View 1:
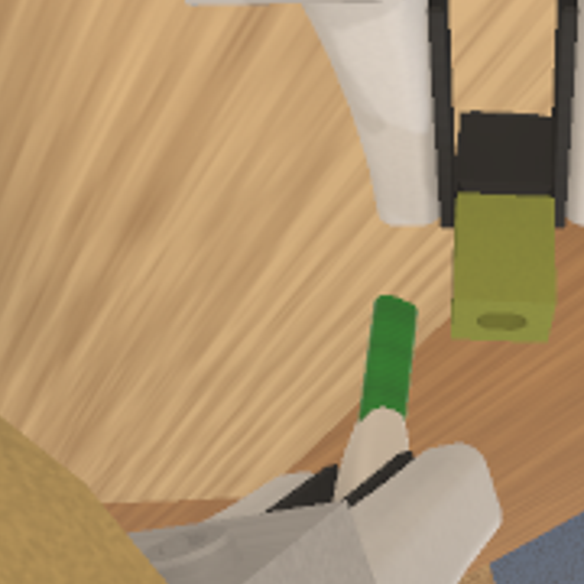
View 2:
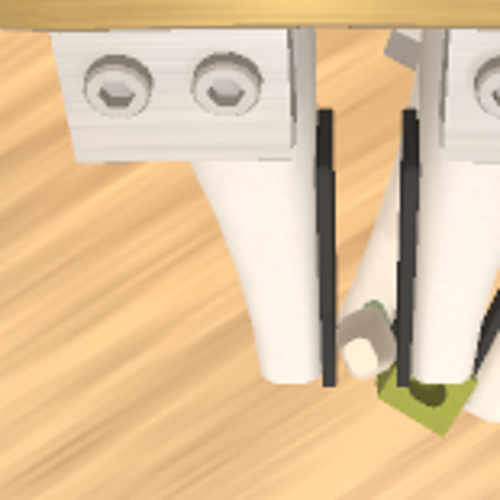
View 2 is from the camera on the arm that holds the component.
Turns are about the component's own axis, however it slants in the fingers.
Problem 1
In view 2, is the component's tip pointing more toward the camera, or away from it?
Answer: Away
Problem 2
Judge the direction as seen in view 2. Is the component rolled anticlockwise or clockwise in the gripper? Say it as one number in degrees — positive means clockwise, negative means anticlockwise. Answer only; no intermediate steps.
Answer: -26
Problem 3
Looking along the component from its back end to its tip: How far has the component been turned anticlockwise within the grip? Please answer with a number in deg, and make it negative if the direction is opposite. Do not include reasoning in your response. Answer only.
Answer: 26
